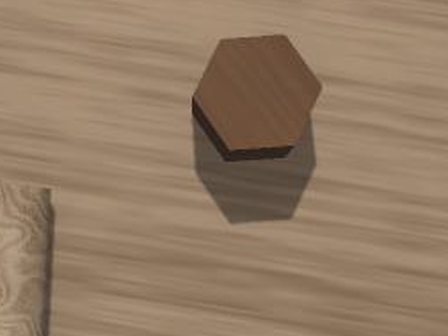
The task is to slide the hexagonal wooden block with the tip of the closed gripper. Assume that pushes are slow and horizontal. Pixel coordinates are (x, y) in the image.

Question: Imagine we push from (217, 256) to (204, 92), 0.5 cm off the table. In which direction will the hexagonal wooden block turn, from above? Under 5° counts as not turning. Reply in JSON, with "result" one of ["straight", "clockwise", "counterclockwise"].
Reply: {"result": "clockwise"}
